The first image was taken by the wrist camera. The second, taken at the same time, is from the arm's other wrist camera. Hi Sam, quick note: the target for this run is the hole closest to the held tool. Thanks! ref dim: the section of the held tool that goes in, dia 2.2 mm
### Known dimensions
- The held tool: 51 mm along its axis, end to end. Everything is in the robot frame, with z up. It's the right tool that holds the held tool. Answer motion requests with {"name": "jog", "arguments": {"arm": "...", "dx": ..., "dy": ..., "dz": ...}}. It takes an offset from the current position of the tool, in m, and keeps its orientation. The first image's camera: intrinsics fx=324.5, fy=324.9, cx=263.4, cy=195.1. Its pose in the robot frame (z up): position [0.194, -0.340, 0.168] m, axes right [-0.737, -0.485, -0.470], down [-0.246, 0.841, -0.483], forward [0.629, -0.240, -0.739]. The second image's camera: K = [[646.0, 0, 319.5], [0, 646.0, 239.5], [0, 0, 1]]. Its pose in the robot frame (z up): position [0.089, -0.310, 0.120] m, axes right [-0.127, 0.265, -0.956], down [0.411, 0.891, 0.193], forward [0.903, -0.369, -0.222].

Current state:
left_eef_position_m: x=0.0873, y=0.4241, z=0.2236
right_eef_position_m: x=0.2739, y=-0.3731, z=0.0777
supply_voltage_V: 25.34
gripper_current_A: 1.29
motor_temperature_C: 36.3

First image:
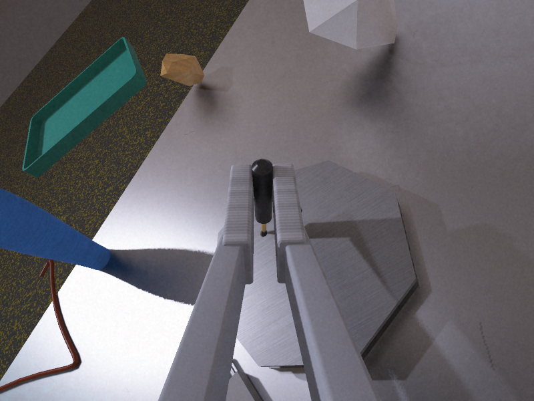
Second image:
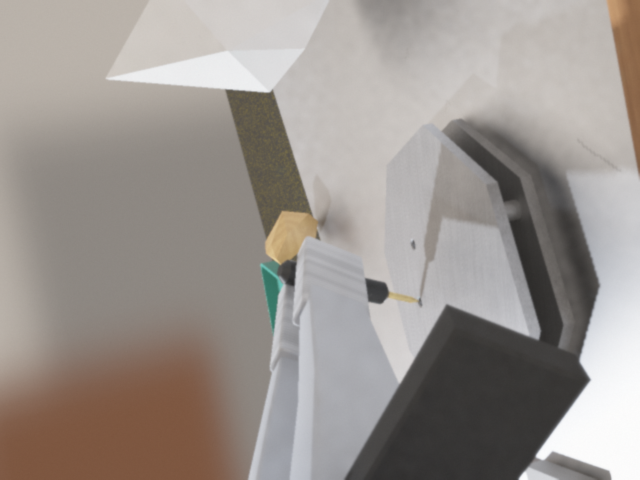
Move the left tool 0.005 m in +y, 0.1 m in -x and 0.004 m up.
{"name": "jog", "arguments": {"arm": "left", "dx": -0.1000, "dy": 0.0050, "dz": 0.0040}}

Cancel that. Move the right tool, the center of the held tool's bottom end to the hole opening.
{"name": "jog", "arguments": {"arm": "right", "dx": 0.0001, "dy": 0.0002, "dz": -0.0002}}
